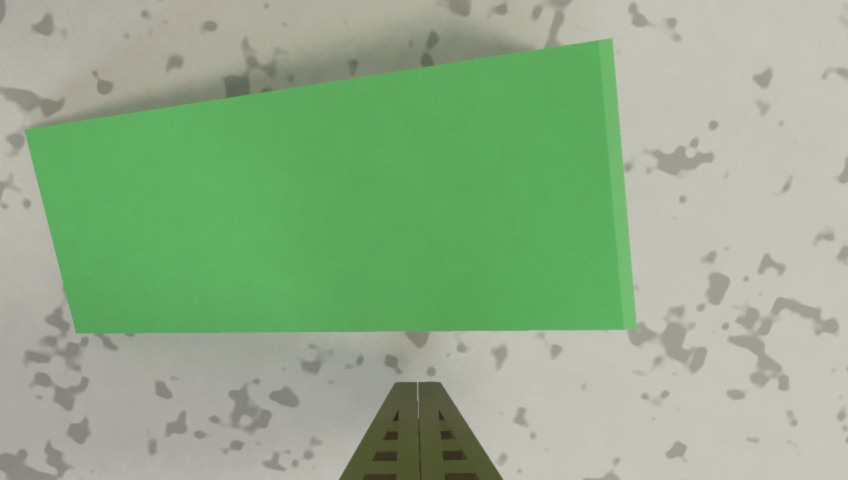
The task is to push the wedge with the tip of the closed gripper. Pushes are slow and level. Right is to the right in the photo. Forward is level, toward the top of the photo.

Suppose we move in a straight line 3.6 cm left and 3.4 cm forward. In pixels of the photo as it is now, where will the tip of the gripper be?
(229, 255)

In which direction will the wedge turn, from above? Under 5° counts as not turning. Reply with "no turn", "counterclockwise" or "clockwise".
clockwise
